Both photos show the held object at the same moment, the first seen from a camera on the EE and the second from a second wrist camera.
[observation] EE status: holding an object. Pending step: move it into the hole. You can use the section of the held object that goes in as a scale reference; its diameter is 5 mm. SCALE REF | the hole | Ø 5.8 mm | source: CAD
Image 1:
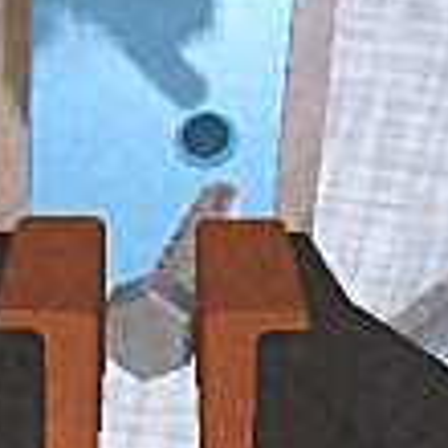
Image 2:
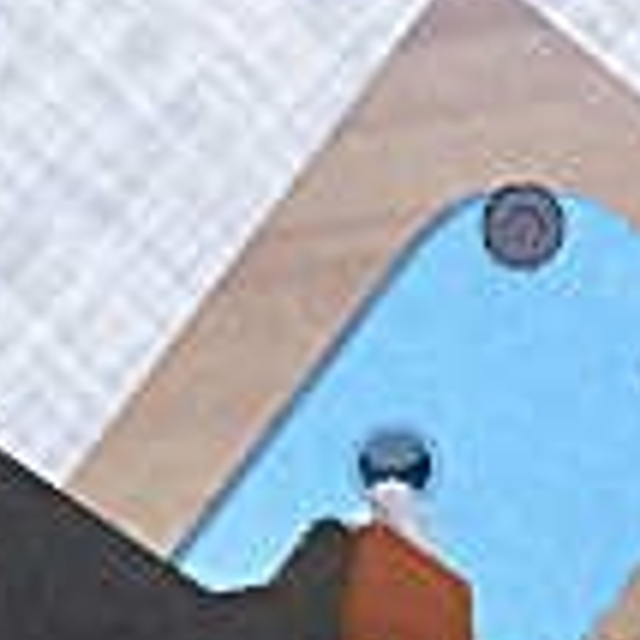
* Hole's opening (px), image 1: [206, 139]
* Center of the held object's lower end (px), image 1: [220, 202]
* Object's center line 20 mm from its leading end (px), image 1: [182, 269]
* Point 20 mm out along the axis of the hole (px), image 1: [222, 218]
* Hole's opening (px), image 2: [394, 468]
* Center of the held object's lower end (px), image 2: [389, 510]
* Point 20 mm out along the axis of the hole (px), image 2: [396, 503]
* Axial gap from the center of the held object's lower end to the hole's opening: 18 mm
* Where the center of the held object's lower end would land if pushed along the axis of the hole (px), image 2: [388, 477]
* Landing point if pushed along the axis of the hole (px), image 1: [206, 132]
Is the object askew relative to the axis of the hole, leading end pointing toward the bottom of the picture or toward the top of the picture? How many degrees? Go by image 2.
Hard to tell from this view: probably between 48 deg up and 10 deg up. A closer look or another angle would help.
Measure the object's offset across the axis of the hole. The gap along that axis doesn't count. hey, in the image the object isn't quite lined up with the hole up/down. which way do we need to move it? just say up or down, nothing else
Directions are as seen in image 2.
up
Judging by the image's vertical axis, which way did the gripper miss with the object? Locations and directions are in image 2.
Down
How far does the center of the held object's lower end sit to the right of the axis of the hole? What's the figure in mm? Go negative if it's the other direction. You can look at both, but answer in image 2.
-1
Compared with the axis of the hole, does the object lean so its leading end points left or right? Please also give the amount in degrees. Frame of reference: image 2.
Unclear from this view: somewhere between 28 deg left and 10 deg right. A closer look or another angle would help.
